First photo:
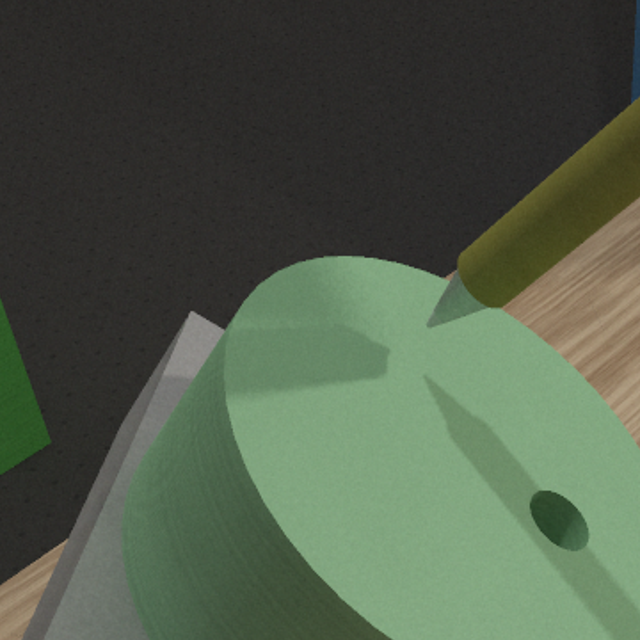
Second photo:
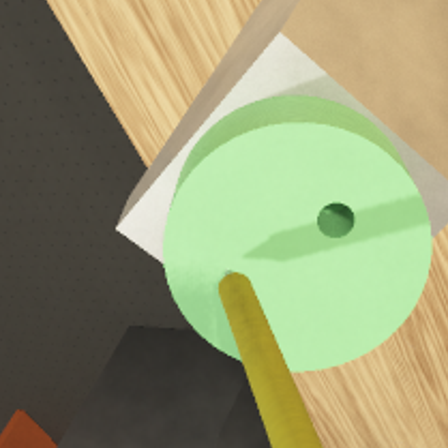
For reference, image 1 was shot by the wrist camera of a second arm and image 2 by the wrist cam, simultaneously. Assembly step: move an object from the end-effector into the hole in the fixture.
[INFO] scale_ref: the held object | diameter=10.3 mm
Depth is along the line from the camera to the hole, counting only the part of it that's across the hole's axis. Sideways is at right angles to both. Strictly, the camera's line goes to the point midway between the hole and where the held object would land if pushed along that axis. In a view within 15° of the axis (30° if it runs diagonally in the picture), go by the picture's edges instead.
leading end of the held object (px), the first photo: (428, 325)
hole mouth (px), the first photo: (559, 520)
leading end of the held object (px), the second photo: (227, 270)
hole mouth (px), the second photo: (335, 220)
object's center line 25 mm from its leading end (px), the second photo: (240, 302)
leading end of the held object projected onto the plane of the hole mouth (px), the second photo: (228, 261)
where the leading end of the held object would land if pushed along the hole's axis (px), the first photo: (405, 354)

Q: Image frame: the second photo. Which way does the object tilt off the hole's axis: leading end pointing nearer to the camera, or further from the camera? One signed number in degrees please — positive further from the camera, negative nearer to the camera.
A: 0.0

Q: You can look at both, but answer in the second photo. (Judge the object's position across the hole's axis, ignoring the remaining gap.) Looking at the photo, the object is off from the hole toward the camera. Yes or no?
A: No

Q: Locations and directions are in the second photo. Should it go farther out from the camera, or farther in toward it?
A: Farther in toward the camera, 12.0 mm.

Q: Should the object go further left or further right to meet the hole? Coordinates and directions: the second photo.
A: right

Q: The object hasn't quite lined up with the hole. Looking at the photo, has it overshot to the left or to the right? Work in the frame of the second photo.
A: It has overshot to the left.

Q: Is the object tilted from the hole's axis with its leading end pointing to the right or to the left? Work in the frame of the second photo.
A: left
